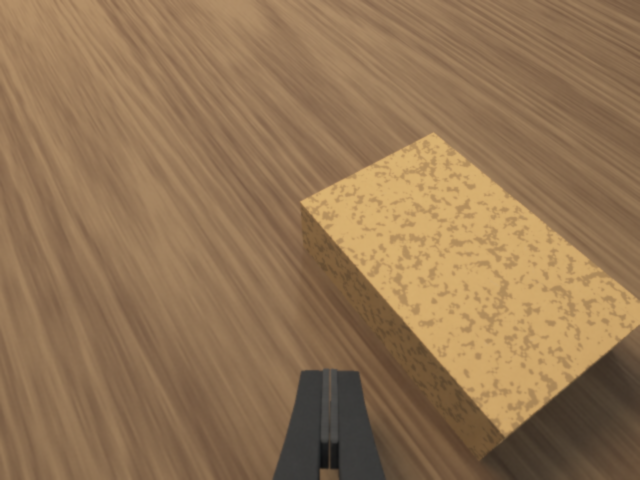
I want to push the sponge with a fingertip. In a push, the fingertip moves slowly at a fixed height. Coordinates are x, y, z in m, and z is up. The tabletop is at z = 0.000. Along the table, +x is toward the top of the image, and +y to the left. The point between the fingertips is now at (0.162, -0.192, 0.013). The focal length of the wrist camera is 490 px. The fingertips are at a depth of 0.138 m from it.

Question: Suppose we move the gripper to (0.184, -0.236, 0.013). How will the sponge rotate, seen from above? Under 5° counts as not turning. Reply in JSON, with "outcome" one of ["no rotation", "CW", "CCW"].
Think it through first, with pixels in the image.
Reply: The push goes from (330, 380) to (474, 309).
In the image, it goes mostly right.
The center of mass is at (453, 274).
The push's line passes below the center of mass.
Pushing right, below the center of mass, turns it counterclockwise.
Answer: {"outcome": "CCW"}
